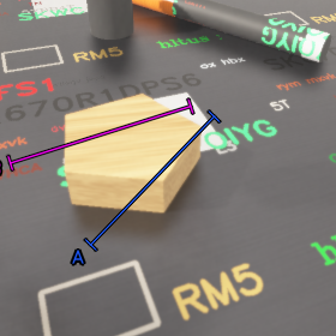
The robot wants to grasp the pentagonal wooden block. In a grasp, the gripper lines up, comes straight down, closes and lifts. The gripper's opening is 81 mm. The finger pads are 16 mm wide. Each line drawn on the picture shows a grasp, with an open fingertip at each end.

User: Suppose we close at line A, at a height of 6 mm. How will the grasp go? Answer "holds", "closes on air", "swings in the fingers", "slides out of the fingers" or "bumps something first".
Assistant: holds
